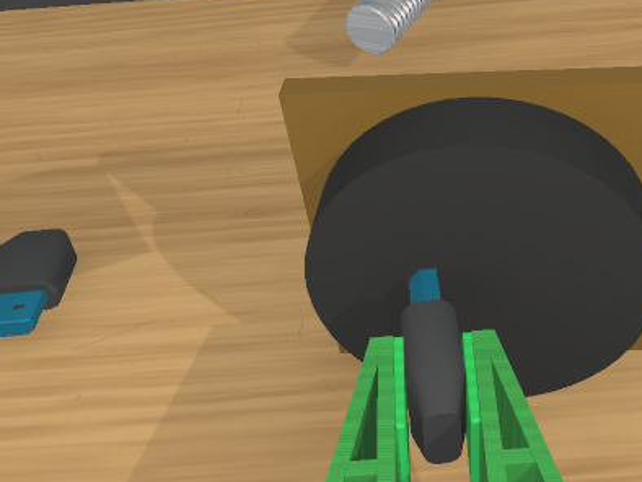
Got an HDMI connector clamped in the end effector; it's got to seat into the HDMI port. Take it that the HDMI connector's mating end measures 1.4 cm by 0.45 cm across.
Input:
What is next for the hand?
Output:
Tilt the HDMI connector's tail end 11 degrees to the left and 2 degrees away from the viewer, pivoting on its leading end. Roll it 4 degrees anticlockwise, as seen from its tail end. Shift the HDMI connector 0.6 mm to the right and 0.6 mm away from the viewer. Then push it straight in.
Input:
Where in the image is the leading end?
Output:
[423, 298]
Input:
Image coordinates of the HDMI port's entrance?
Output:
[427, 298]
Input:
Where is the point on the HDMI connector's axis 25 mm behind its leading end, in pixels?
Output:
[439, 417]
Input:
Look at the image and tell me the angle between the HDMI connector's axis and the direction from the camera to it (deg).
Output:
46 degrees
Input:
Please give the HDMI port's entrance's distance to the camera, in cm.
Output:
16.0 cm
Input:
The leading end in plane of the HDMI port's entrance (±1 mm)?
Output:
Yes
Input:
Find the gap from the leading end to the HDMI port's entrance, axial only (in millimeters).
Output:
0.6 mm
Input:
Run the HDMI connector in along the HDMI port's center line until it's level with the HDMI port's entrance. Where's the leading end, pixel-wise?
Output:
[424, 295]
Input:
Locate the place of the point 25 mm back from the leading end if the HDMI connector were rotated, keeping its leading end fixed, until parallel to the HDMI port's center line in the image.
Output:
[407, 420]
